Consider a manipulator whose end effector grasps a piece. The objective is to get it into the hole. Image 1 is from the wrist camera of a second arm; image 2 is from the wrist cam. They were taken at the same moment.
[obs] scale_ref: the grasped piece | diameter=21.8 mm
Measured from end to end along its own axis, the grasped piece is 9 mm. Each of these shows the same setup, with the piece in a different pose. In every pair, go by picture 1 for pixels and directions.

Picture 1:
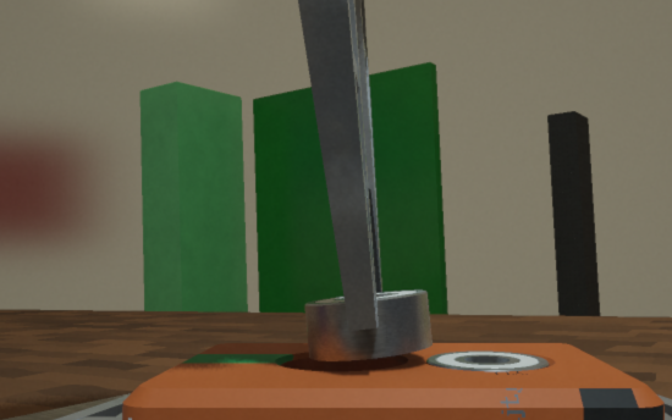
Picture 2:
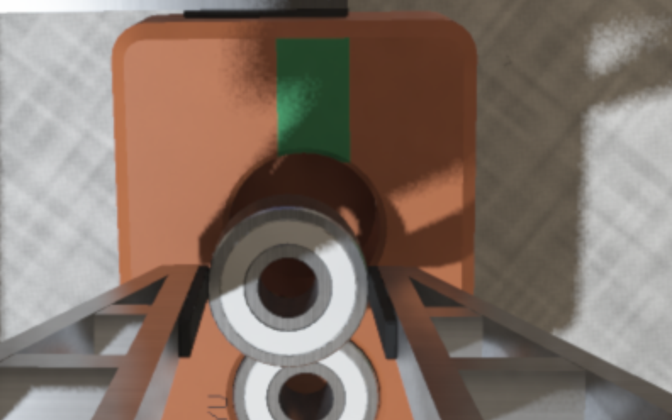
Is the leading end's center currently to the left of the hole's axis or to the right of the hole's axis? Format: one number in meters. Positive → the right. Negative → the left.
0.0052
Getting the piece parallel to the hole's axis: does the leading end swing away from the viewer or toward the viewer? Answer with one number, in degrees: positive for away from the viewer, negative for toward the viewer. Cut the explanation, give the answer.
1
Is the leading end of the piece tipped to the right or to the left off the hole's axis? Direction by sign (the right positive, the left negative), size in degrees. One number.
6
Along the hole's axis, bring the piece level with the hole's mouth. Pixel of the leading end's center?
[371, 362]

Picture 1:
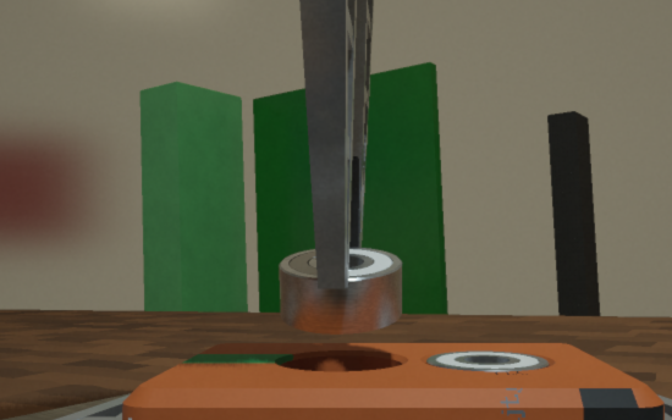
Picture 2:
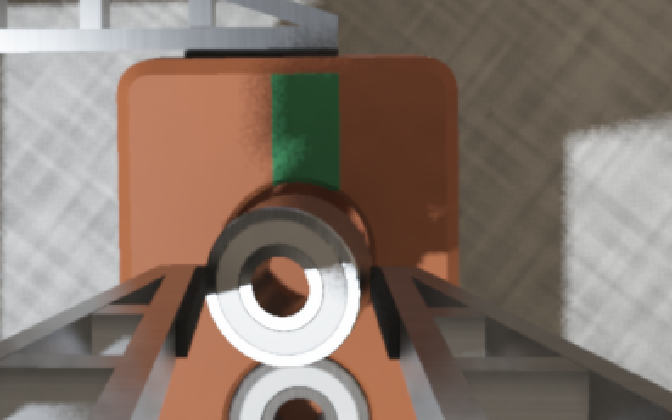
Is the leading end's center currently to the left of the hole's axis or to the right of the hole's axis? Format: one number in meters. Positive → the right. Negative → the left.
-0.0001
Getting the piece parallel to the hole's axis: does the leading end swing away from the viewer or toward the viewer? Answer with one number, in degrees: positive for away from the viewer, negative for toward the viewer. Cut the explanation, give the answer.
-15
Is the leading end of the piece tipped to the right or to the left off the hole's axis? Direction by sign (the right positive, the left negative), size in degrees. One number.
1
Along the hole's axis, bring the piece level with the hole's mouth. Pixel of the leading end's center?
[341, 359]
